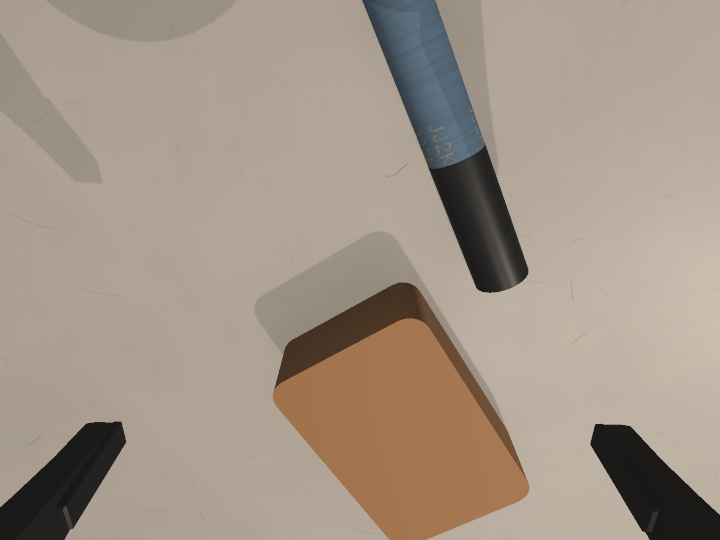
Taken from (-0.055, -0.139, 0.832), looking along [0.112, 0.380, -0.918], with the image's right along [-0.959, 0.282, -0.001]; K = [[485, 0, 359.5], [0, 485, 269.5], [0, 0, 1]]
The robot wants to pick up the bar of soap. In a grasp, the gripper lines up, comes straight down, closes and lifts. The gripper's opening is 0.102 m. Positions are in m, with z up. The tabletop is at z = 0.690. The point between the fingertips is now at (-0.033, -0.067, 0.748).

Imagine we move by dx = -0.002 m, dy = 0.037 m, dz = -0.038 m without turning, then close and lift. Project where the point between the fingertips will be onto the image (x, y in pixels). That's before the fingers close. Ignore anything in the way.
(397, 432)

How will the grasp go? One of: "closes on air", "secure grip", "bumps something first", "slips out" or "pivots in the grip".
secure grip

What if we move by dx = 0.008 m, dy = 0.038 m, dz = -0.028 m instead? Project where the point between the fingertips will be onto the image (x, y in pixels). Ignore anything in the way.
(369, 465)

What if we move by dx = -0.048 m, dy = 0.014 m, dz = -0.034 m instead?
(535, 349)

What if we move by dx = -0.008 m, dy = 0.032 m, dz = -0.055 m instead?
(405, 383)
